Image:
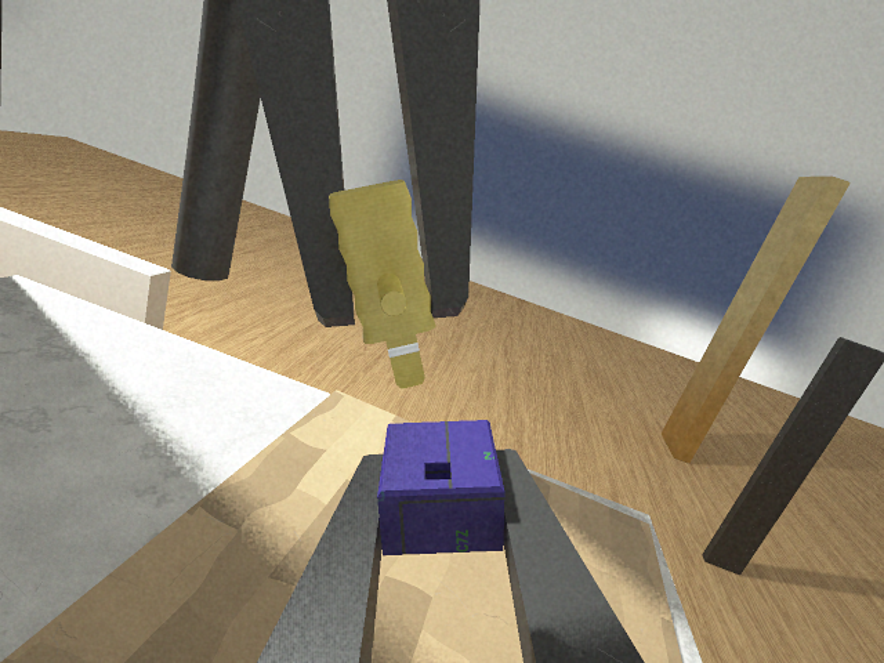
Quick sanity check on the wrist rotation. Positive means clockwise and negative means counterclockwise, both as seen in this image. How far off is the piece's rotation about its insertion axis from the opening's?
-8°
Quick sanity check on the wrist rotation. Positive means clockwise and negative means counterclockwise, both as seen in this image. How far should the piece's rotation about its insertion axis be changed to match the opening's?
8°
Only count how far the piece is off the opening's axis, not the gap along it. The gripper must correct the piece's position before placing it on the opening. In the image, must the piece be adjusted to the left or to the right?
To the right
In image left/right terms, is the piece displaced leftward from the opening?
Yes
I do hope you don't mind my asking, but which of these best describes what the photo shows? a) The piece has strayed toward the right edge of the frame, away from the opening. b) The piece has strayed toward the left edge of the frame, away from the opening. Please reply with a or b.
b
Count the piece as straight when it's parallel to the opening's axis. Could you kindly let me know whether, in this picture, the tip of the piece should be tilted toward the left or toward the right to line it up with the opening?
The tip should be tilted toward the left.
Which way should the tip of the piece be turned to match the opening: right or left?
Left
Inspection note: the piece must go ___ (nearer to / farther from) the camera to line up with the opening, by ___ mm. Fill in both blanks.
Farther from, 9.2 mm
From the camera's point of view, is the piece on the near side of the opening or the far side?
The near side.
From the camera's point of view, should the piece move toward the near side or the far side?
Toward the far side.
